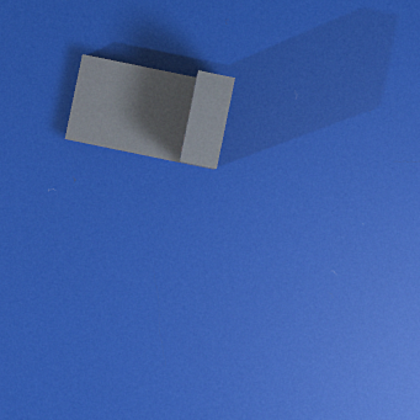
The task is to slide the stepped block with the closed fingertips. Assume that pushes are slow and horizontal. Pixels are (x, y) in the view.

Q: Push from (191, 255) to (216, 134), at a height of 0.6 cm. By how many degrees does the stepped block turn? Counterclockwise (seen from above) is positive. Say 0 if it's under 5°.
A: 29
